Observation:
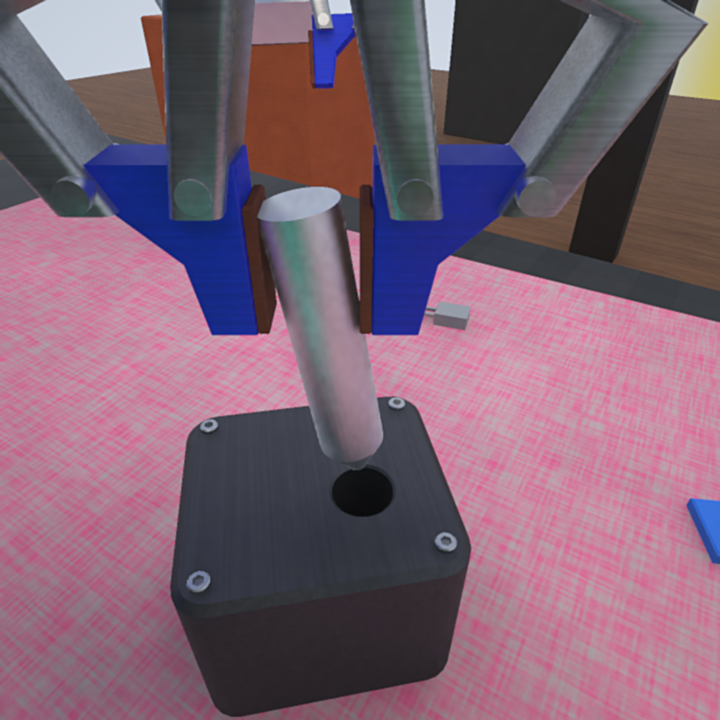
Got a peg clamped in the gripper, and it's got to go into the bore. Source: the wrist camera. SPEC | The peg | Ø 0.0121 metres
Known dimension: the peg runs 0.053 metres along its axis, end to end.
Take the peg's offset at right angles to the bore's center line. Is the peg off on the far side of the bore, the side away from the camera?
No

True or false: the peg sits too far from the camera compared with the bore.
False

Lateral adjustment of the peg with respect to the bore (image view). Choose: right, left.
Right

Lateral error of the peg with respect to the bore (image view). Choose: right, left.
Left

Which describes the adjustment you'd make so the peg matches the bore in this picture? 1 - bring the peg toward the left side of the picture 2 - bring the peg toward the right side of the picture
2

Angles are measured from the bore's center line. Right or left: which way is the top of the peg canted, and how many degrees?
Left, 9 degrees
